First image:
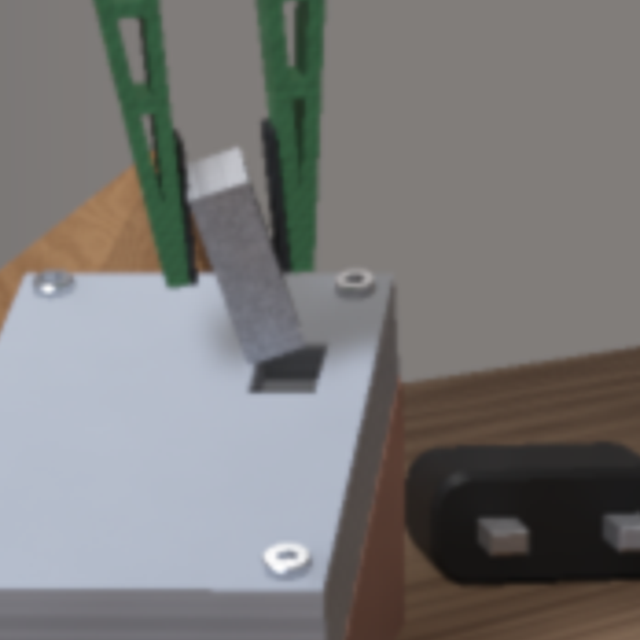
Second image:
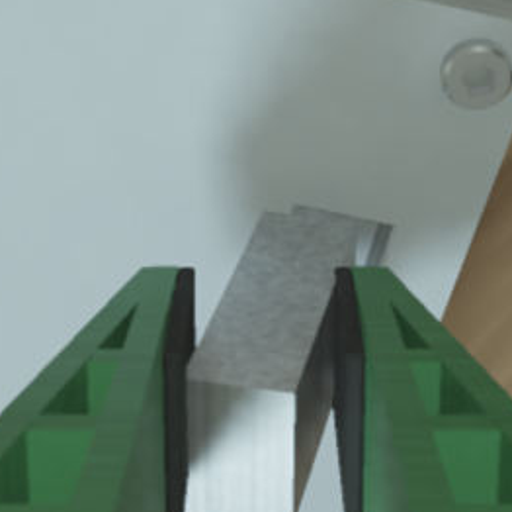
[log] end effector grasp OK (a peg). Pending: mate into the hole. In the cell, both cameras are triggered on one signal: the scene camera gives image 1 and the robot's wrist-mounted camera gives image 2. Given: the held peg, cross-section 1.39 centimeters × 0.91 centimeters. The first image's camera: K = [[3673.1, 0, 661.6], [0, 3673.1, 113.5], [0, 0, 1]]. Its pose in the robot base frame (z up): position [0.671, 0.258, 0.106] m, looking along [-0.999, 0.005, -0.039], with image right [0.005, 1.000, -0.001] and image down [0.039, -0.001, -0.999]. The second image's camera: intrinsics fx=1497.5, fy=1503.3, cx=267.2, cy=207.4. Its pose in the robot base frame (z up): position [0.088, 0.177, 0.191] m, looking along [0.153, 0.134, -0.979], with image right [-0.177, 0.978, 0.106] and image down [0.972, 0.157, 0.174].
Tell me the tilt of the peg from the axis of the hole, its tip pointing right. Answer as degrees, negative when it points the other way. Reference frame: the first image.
14
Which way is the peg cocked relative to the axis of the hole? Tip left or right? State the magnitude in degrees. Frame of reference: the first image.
Right, 14°
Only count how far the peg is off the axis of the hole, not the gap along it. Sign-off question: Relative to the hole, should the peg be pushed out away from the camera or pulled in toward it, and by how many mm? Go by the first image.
In toward the camera, 2.6 mm
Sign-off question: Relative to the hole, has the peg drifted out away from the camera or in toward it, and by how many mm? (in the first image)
Out away from the camera, 2.6 mm
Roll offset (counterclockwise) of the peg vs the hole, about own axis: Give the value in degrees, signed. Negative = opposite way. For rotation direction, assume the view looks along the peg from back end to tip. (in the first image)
14
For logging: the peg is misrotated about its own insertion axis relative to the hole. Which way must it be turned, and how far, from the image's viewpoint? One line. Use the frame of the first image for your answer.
clockwise 14 degrees
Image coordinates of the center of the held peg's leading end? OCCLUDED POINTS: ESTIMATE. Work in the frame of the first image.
[271, 337]
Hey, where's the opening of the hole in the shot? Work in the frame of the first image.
[288, 368]
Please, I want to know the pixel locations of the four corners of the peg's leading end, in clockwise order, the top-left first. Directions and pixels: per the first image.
[238, 328], [295, 309], [305, 346], [247, 366]
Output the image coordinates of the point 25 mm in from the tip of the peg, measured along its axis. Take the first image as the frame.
[220, 193]
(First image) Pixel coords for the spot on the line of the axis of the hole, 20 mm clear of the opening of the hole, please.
[280, 250]
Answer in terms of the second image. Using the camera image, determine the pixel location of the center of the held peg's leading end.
[308, 279]
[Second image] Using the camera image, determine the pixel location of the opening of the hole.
[325, 278]
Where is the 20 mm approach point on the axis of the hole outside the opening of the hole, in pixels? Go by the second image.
[335, 407]
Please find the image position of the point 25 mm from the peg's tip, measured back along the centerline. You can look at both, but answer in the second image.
[247, 432]
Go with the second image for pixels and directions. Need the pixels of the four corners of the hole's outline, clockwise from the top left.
[296, 207], [393, 227], [352, 344], [259, 326]
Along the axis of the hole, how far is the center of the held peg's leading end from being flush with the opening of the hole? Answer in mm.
4.2 mm
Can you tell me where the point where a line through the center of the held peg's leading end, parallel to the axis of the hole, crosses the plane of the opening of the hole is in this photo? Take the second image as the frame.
[307, 255]
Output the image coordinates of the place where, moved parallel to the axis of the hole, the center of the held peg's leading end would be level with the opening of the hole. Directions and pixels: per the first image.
[273, 361]
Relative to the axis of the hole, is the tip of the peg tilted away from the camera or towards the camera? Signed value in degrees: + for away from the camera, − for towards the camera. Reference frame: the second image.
5
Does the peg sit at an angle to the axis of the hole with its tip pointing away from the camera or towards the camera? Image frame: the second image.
Away
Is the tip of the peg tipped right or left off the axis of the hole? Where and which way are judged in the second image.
Right
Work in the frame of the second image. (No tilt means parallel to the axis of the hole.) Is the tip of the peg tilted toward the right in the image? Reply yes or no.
yes
